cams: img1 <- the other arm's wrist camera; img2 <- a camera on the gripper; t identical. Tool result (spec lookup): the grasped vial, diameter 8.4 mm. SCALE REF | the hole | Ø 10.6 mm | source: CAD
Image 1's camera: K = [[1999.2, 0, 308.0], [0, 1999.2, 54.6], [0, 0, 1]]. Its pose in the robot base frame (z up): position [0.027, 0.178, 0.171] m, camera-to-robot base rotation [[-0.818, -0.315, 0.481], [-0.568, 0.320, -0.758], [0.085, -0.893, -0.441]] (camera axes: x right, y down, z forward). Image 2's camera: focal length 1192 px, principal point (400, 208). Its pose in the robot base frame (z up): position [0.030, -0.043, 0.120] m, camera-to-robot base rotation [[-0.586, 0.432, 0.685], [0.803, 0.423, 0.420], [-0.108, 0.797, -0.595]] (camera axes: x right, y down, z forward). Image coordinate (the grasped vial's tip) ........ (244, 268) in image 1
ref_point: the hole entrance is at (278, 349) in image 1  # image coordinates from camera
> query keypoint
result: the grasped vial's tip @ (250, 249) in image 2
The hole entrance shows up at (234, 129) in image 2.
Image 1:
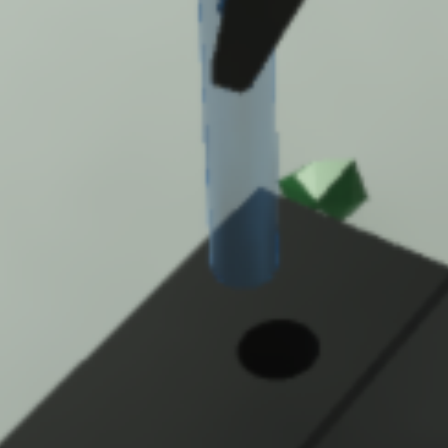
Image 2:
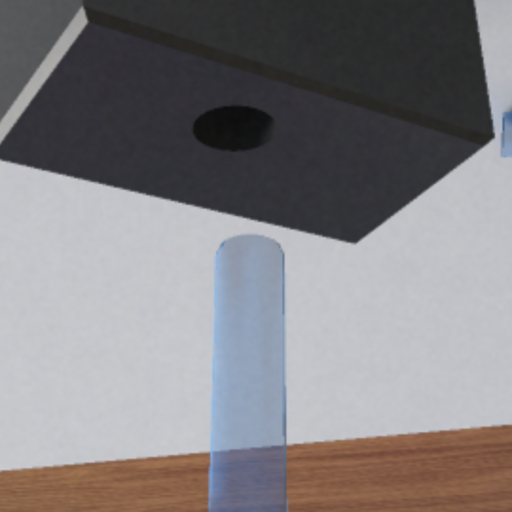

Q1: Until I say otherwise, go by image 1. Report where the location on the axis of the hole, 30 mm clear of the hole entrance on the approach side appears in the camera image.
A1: (263, 172)

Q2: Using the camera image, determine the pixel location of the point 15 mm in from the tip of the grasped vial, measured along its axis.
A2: (241, 173)

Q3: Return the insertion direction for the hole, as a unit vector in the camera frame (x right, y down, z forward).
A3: [0.05, 0.79, 0.61]

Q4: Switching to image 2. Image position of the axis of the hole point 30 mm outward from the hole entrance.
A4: (241, 350)

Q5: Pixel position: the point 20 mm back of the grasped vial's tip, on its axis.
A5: (248, 402)

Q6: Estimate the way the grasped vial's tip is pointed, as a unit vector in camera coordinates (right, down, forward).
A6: [-0.06, -0.85, 0.52]

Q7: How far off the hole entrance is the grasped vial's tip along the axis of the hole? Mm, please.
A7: 15.6 mm

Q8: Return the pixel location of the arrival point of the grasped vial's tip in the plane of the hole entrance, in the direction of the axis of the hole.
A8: (246, 141)

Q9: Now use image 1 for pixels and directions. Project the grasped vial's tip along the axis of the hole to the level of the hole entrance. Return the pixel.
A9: (253, 356)

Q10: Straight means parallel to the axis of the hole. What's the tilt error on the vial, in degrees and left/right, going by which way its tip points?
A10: 3° left

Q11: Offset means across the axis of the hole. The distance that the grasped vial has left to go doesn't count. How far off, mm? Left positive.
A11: 3.3 mm

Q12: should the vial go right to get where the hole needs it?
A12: yes

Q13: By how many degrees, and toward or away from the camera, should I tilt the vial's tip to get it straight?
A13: 2 degrees, away from the camera.

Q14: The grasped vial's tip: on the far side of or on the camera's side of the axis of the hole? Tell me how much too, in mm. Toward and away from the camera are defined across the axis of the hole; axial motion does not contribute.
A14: 0.9 mm to the camera's side

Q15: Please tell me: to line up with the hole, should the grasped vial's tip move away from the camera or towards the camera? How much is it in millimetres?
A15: 0.9 mm away

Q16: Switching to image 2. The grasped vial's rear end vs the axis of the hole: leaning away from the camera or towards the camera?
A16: Towards

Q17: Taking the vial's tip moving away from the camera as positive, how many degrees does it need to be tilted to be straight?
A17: -3°

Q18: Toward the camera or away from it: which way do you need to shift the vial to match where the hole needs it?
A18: Toward

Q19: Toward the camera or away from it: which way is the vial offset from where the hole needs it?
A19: Away
